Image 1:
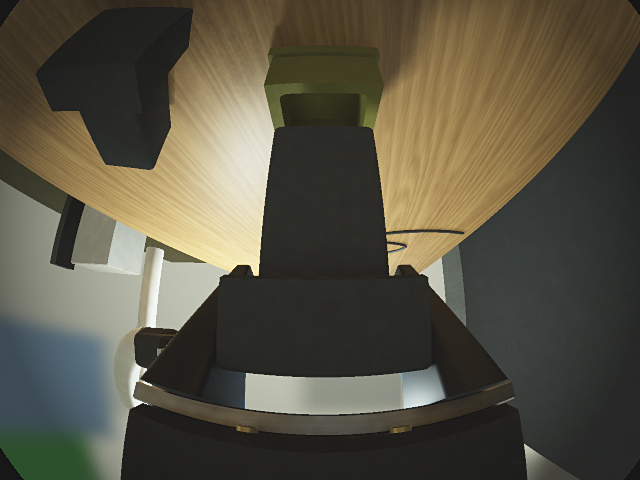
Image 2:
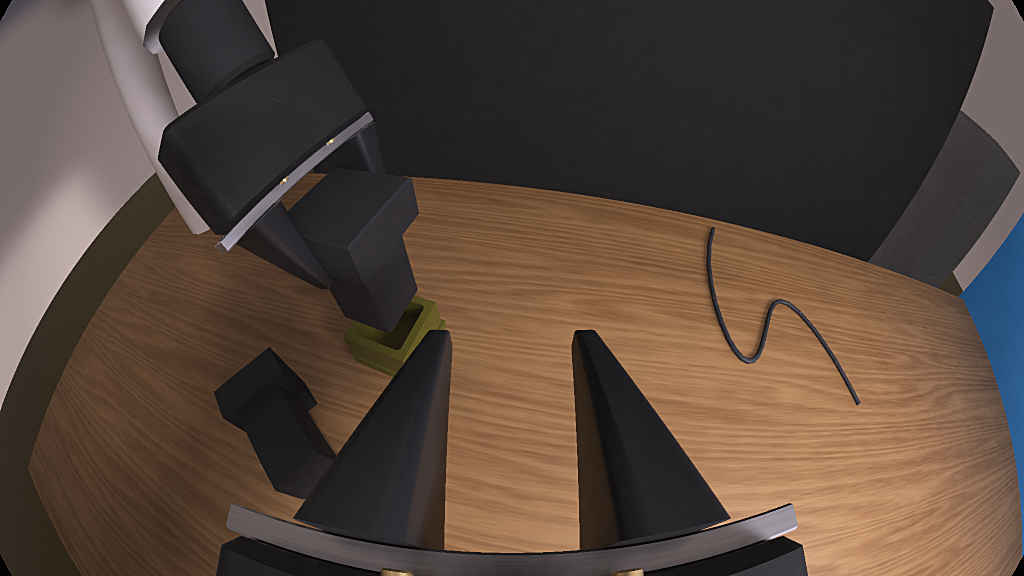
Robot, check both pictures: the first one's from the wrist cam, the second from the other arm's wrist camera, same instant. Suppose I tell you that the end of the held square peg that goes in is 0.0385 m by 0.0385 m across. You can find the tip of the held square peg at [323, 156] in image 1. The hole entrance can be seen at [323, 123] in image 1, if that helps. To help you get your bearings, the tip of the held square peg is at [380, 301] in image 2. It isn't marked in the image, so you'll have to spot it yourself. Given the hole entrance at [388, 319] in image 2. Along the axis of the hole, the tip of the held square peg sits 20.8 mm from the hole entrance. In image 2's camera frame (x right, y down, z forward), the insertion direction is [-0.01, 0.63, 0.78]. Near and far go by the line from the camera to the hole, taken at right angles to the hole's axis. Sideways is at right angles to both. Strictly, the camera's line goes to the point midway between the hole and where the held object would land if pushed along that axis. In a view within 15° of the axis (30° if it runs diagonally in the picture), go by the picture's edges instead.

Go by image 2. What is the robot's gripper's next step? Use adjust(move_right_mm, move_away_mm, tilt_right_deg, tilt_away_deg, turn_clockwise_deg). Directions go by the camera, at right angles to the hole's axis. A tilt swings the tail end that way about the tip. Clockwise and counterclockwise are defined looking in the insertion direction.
adjust(0.0, 0.0, 0, 0, 0)
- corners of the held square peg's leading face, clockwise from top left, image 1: [272, 127], [374, 127], [361, 179], [286, 179]
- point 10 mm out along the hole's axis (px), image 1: [323, 138]
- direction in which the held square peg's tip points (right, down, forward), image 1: [0.00, -0.95, 0.32]
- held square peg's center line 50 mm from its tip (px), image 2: [356, 246]
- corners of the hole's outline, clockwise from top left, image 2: [380, 291], [425, 305], [399, 351], [353, 333]
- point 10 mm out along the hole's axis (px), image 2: [385, 311]
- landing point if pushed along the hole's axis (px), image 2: [388, 319]
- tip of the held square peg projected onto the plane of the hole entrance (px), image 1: [323, 123]
